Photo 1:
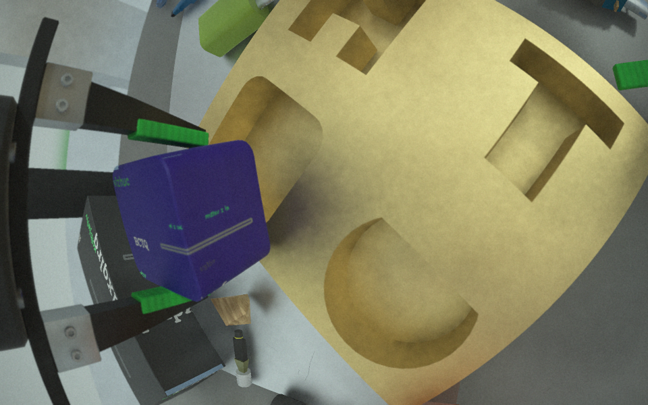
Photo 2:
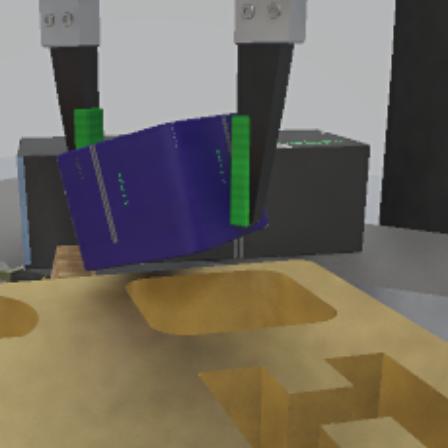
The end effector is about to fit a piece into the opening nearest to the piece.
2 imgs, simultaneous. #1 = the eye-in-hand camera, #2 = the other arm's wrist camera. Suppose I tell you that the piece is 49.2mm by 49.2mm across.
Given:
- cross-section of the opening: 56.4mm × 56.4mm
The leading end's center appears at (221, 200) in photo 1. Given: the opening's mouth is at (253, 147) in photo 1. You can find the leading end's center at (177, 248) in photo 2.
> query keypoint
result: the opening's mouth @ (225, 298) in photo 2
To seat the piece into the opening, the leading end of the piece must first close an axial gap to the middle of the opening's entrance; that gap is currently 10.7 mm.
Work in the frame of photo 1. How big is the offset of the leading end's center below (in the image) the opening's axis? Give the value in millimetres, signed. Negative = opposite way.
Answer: 24.9

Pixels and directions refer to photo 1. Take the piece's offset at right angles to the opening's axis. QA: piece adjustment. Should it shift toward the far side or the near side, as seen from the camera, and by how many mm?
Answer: Near side, 6.5 mm

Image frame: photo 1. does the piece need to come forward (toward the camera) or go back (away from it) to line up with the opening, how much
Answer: forward, 6.5 mm

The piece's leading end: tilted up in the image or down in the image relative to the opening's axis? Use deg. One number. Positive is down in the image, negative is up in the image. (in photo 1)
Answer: -15.5

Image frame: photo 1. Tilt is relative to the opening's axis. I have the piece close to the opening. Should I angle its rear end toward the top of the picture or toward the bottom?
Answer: Top
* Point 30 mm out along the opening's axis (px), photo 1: (201, 136)
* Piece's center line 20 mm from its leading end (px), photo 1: (185, 214)
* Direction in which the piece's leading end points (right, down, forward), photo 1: [0.47, -0.27, 0.84]
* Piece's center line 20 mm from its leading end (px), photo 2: (164, 189)
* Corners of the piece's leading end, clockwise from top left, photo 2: (78, 273), (161, 243), (273, 224), (198, 254)
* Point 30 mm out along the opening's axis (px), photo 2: (227, 202)
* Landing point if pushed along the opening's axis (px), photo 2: (177, 279)
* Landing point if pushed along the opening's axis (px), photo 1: (238, 200)
